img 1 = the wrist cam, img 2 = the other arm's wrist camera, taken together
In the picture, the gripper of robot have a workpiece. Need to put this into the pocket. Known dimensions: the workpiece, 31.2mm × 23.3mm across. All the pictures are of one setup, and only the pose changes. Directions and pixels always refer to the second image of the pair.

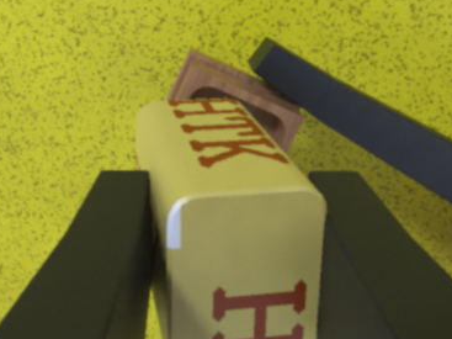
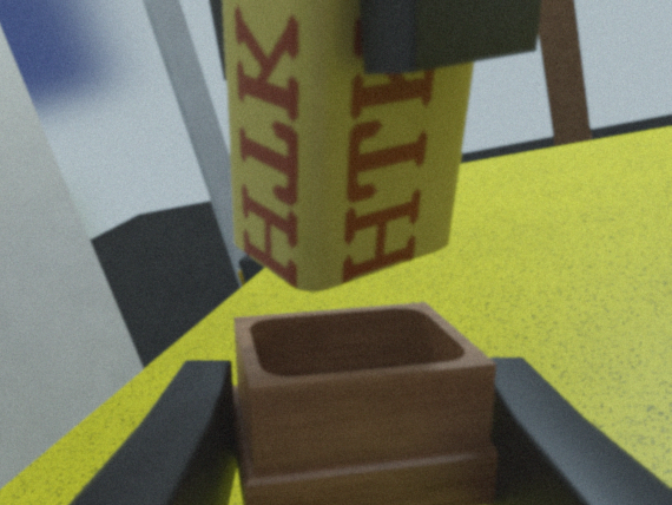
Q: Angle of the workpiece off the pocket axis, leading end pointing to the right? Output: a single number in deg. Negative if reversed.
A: -2
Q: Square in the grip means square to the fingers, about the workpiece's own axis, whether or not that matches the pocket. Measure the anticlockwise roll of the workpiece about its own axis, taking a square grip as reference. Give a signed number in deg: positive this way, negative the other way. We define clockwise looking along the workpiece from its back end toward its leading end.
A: -1
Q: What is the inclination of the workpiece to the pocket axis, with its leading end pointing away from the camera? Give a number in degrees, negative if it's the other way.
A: 12
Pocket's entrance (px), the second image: [351, 338]
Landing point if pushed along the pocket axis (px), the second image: [341, 324]
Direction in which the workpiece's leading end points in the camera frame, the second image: [0.00, 0.87, 0.50]

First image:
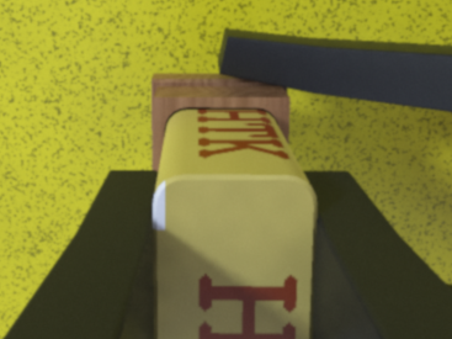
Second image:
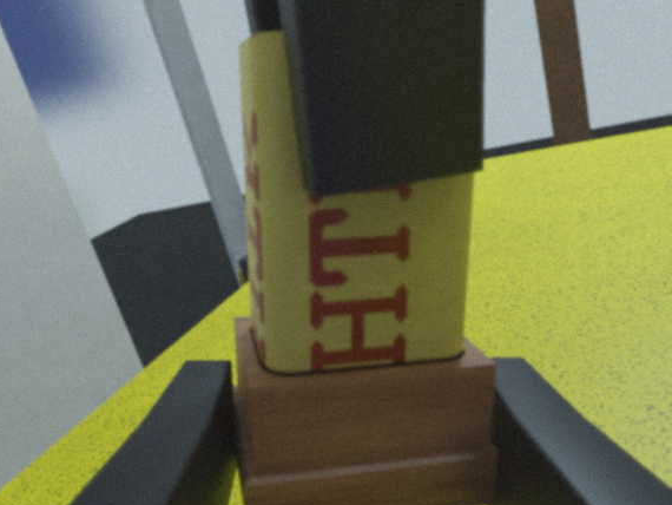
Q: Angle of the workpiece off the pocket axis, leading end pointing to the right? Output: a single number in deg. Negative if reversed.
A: 0
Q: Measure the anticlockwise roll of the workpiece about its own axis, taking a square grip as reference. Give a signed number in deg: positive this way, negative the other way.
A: 0
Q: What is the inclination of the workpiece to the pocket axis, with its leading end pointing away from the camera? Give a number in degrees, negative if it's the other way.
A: 0
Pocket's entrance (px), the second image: [351, 338]
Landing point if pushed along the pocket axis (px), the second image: [351, 338]
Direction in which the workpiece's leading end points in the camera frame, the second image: [0.02, 0.95, 0.31]

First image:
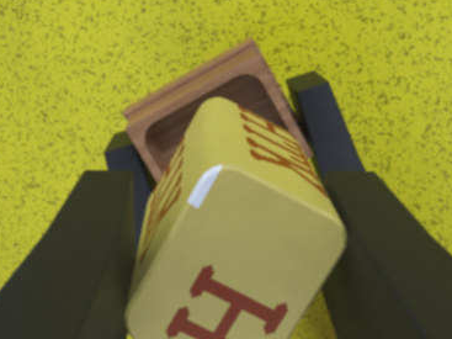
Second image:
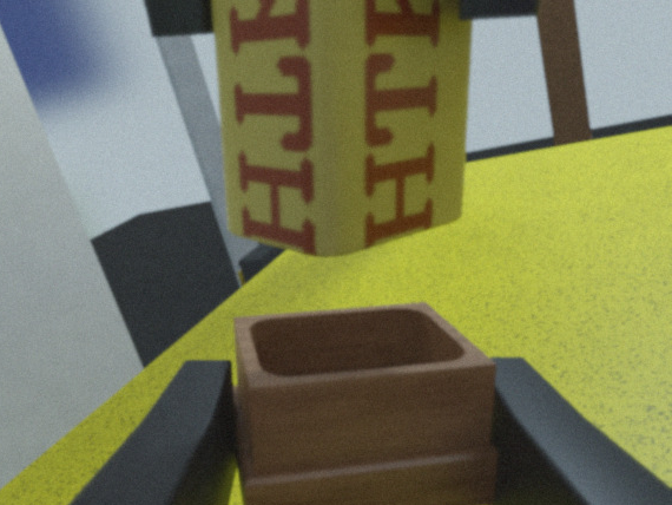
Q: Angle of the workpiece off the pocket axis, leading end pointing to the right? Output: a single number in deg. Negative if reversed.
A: 1
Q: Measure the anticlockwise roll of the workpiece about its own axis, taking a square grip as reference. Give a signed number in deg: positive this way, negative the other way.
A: -28
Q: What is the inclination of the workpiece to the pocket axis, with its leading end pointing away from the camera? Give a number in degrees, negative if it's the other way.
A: 1
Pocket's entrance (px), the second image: [351, 338]
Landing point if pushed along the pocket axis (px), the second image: [346, 344]
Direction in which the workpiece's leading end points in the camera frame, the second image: [0.04, 0.94, 0.33]

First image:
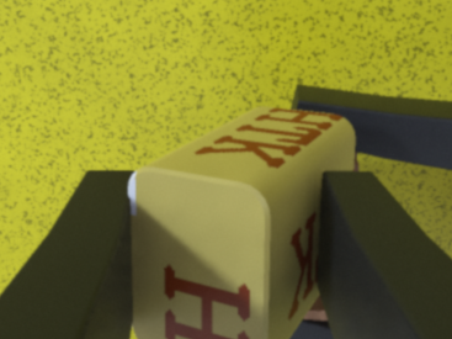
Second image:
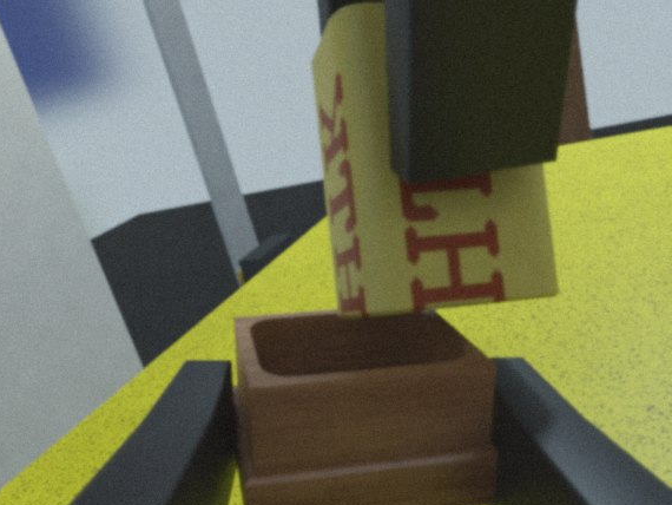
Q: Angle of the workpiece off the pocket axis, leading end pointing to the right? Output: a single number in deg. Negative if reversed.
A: 8
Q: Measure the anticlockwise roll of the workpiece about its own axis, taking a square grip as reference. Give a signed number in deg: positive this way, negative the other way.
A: 0
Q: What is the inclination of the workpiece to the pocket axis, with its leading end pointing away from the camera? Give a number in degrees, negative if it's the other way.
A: -20
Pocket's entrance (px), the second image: [351, 338]
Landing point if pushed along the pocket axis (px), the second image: [440, 333]
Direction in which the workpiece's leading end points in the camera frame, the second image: [0.10, 0.99, -0.05]

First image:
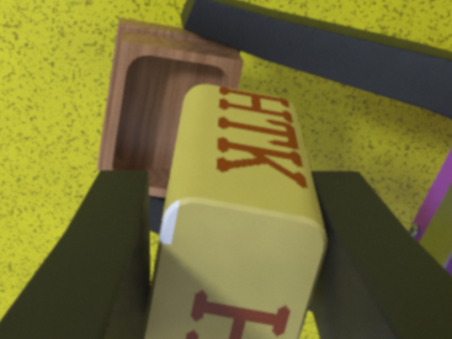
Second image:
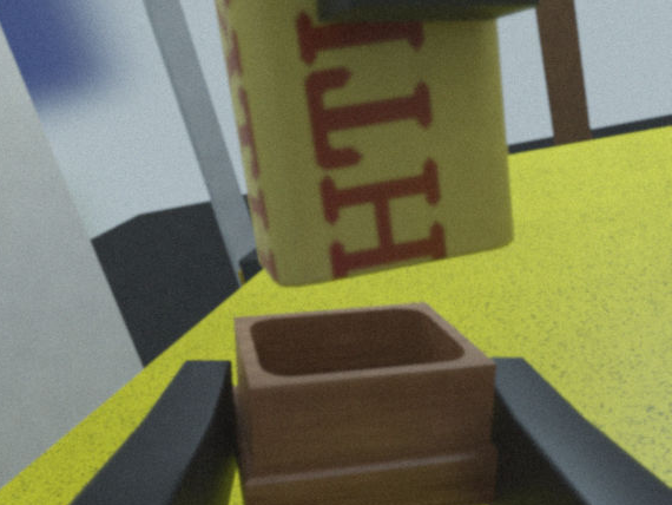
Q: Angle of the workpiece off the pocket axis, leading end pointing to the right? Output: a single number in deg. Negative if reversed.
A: 8
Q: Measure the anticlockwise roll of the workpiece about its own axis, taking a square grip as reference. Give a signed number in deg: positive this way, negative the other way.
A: -10
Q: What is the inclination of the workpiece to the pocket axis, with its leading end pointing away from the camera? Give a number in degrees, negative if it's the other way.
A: -4
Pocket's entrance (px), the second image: [351, 338]
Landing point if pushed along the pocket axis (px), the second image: [375, 368]
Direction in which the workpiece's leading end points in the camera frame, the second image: [0.16, 0.96, 0.22]
